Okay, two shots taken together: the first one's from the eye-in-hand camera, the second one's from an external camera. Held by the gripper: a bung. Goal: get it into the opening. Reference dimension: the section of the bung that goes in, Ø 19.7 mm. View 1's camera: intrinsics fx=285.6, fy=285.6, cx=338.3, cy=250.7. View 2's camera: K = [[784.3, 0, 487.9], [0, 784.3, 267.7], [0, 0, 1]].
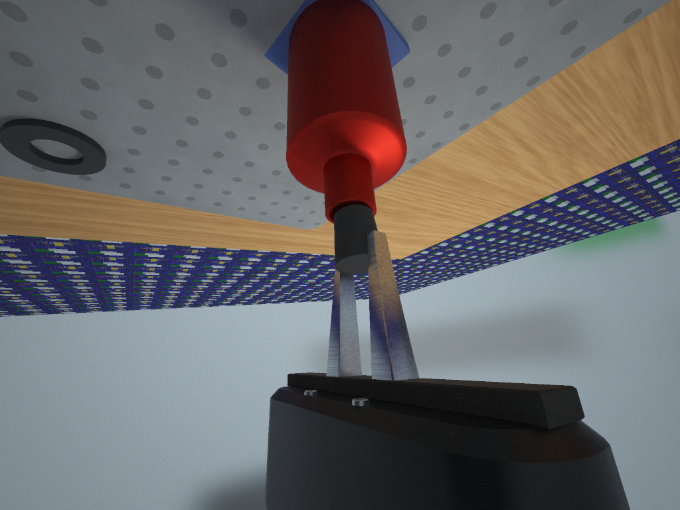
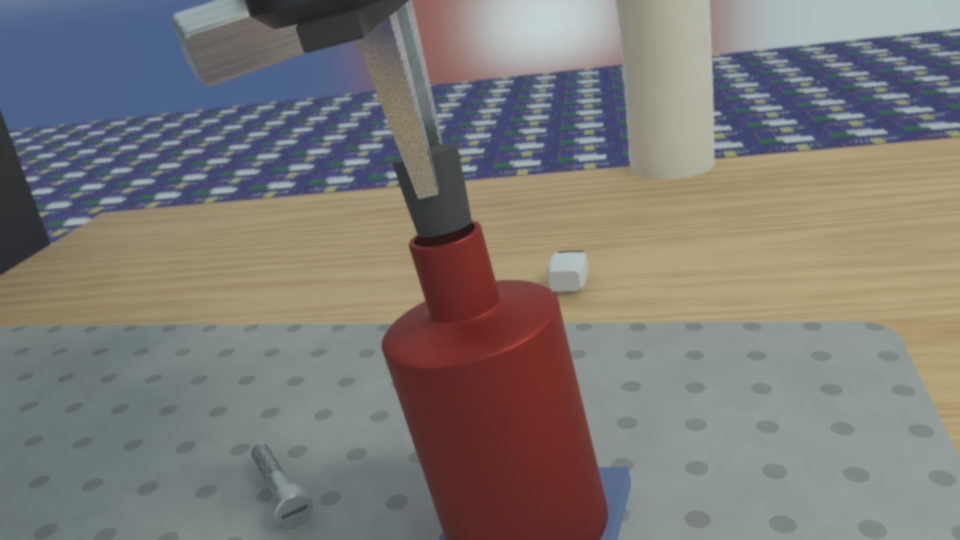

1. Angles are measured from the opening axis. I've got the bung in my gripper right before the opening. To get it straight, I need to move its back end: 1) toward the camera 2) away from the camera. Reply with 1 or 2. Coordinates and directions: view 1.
2

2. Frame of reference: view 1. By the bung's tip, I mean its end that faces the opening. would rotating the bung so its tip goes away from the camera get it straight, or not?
no

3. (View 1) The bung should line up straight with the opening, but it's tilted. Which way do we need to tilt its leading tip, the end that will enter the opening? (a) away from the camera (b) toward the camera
b

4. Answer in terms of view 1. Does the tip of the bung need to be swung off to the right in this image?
Yes.

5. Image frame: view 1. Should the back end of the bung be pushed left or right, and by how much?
Left, 2°

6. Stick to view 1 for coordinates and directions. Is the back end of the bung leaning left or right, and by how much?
Right, 2°

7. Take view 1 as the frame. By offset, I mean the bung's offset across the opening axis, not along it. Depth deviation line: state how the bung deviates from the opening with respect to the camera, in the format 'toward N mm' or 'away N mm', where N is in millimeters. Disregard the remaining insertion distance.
toward 1 mm

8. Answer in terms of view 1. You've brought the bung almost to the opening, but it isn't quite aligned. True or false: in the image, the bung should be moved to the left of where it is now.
True
